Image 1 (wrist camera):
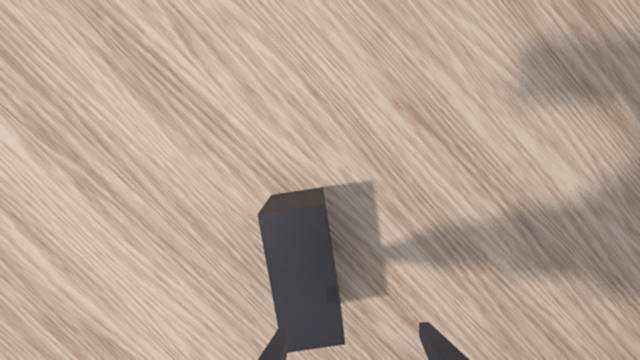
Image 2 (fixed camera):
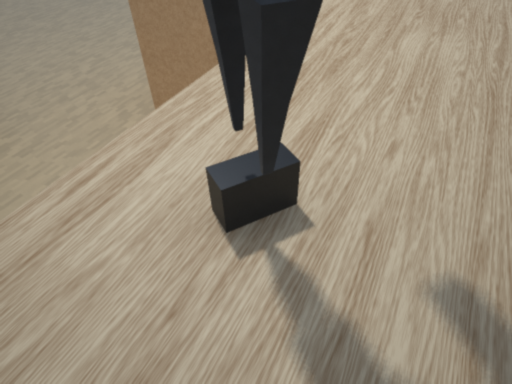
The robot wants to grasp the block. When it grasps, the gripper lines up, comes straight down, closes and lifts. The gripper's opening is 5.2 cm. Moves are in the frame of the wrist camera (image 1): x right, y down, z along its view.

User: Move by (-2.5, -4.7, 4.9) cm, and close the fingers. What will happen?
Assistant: It's held firmly, and lifts cleanly.

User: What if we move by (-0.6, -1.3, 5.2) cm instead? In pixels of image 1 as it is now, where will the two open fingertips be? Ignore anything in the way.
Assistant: (284, 270) and (382, 266)

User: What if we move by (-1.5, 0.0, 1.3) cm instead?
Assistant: (255, 321) and (376, 317)

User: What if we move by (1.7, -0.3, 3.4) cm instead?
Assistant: (327, 299) and (435, 295)
